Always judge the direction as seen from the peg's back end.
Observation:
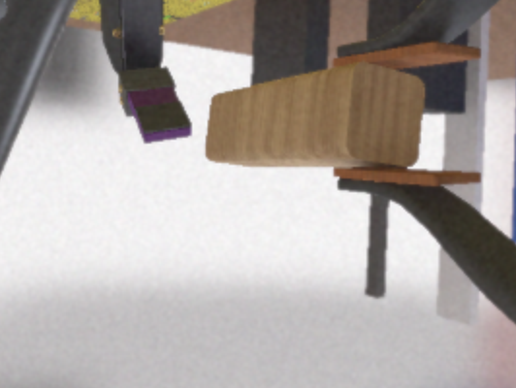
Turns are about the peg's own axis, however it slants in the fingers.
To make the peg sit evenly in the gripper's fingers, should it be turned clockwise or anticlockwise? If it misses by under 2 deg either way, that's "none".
Anticlockwise
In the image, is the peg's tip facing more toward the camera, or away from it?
Away
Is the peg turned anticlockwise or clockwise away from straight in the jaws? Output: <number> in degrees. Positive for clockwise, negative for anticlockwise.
+9
